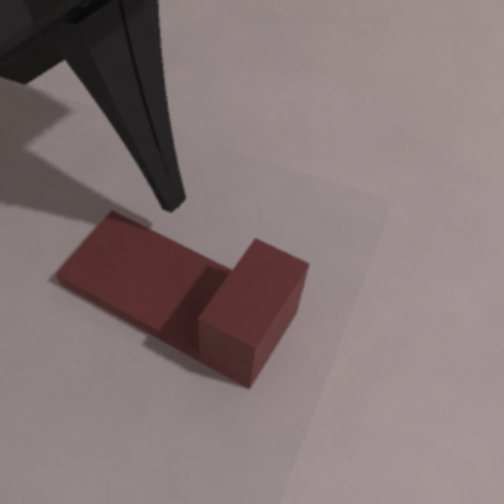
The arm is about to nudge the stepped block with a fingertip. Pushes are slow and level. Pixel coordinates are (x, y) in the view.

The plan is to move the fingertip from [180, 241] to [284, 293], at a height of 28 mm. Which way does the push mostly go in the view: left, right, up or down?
right

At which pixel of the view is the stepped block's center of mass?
[208, 300]

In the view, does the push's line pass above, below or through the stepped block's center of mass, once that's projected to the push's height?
Above it

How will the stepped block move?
It slides, and turns clockwise by about 20° (seen from above).
